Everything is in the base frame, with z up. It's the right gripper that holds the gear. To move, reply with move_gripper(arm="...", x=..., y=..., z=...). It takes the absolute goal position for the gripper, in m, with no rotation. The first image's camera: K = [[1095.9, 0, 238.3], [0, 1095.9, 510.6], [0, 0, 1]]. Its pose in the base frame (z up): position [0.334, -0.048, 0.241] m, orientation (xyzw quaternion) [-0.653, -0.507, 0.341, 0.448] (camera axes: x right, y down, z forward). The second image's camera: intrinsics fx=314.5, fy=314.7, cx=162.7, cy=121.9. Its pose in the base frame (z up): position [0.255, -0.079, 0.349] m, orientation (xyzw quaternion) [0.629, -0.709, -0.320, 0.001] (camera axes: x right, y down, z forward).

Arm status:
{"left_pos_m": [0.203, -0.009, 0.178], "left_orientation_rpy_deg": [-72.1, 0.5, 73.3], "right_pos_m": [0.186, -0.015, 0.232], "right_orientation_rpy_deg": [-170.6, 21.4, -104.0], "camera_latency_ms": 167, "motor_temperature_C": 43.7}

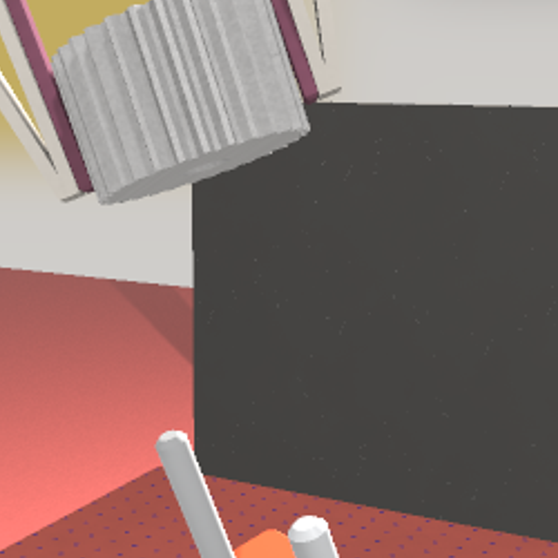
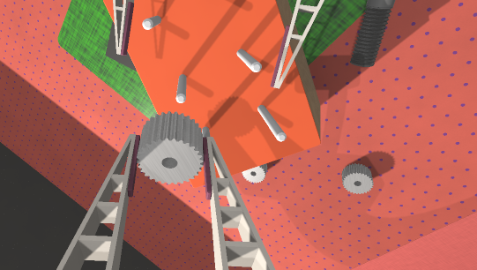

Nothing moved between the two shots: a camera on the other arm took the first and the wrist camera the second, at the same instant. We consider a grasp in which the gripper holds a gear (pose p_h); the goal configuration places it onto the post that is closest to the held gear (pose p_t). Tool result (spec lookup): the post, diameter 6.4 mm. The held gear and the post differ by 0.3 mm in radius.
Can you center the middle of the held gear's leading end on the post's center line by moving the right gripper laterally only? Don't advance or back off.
move_gripper(arm="right", x=0.188, y=-0.018, z=0.231)
